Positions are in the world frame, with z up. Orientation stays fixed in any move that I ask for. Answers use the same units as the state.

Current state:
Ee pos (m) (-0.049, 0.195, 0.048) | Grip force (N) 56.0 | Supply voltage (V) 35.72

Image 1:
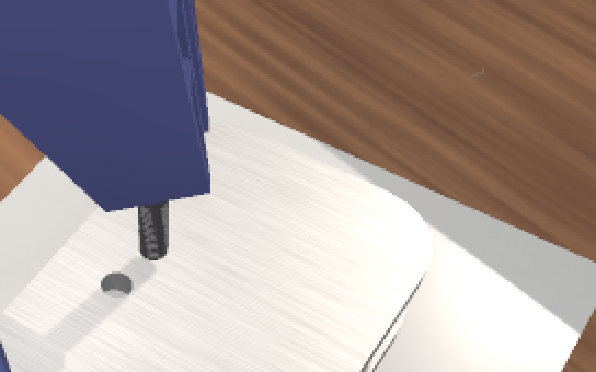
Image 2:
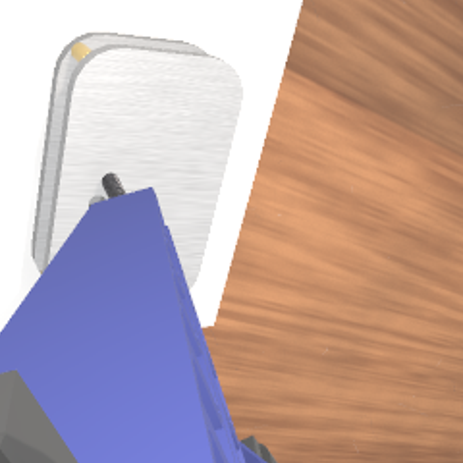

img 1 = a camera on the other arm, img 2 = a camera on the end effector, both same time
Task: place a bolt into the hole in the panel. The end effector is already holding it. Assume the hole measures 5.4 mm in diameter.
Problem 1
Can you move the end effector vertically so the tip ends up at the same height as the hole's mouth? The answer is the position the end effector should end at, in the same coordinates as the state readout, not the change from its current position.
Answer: (-0.049, 0.195, 0.046)
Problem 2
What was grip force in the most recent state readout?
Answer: 56.0 N
